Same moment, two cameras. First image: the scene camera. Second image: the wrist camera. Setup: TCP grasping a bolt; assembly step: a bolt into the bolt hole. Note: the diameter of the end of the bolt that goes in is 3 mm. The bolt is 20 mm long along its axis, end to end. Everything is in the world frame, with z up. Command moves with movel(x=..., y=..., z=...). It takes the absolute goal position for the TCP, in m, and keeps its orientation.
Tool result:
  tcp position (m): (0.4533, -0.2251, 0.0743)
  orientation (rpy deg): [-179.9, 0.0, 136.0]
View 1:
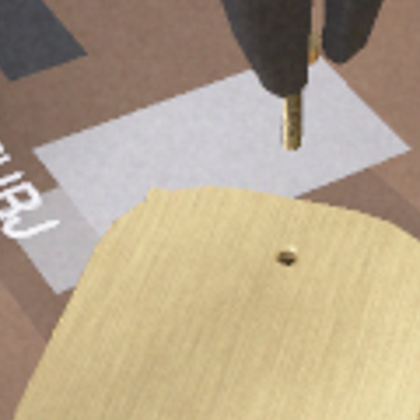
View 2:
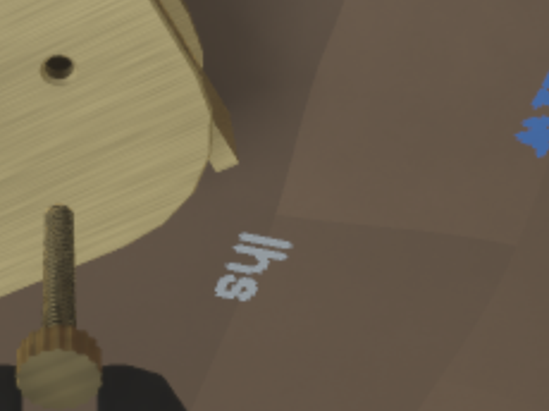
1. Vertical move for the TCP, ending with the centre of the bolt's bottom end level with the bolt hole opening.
movel(x=0.4533, y=-0.2251, z=0.0507)

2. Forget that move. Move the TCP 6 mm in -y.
movel(x=0.4533, y=-0.2311, z=0.0743)
